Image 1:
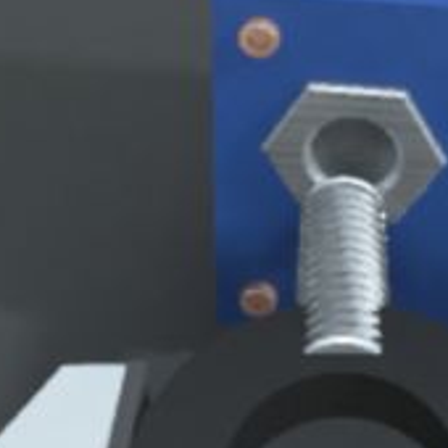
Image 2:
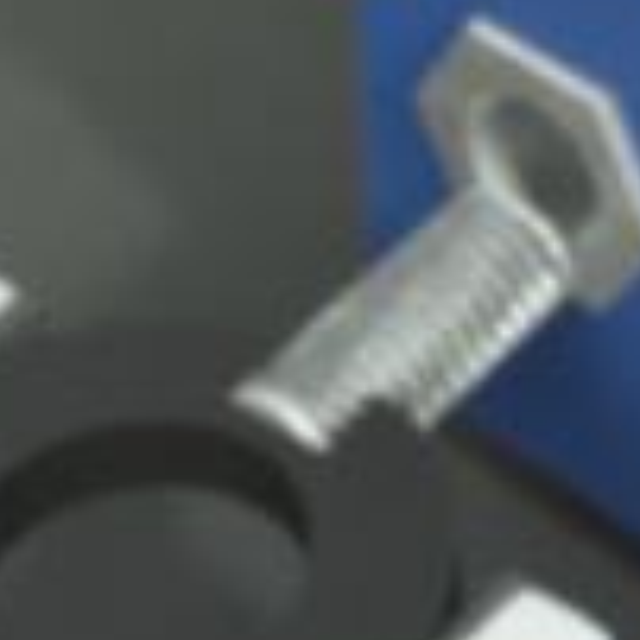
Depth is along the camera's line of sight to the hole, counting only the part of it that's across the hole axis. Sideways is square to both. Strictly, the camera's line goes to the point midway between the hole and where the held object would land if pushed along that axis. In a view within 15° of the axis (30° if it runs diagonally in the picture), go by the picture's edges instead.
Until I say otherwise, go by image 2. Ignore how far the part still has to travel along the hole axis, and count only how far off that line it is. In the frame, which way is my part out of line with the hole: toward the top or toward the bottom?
bottom

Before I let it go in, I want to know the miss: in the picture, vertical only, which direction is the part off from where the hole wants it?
Down

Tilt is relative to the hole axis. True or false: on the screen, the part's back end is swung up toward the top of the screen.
False

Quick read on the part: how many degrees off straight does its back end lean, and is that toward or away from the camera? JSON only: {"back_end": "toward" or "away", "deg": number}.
{"back_end": "toward", "deg": 2.8}

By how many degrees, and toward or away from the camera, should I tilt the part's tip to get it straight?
2.8 degrees, toward the camera.

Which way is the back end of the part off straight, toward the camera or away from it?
Toward the camera, by 2.8°.

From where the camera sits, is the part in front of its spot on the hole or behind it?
behind

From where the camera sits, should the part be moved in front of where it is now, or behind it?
in front
